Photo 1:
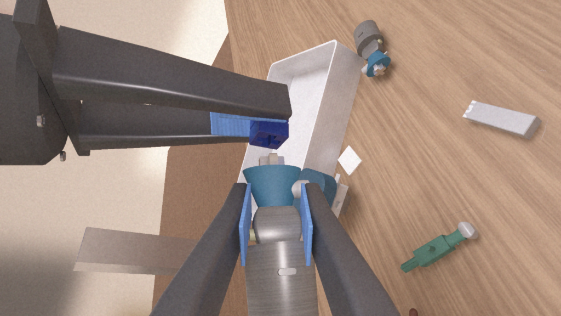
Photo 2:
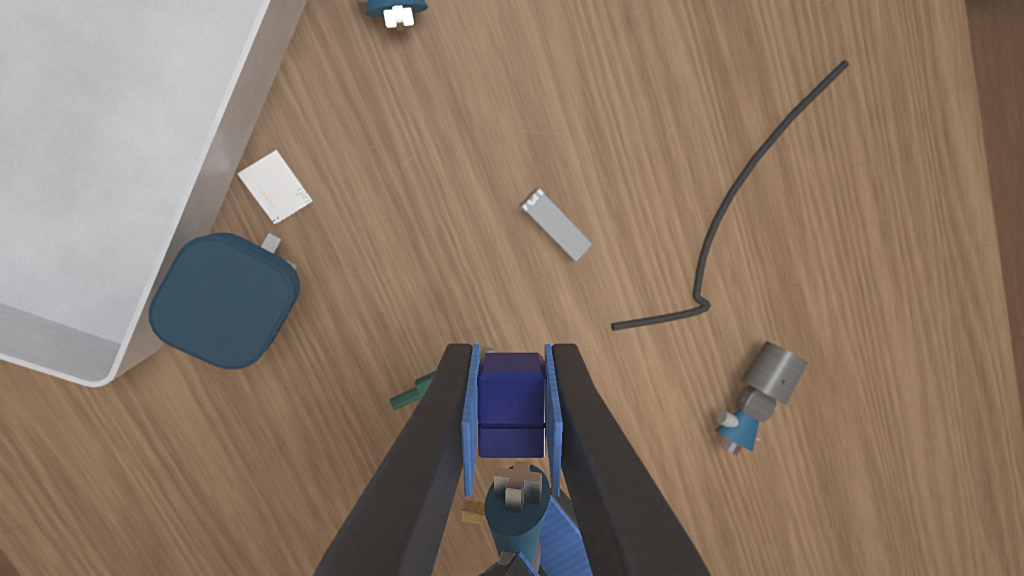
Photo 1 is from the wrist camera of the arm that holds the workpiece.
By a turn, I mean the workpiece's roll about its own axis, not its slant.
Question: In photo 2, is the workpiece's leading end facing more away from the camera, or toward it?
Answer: toward
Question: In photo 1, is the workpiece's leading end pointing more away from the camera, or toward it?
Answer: away
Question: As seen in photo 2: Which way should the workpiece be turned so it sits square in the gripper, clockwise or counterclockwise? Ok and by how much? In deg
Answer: clockwise, 10°
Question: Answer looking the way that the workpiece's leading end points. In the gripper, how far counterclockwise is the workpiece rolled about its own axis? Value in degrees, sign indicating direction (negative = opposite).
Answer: -10
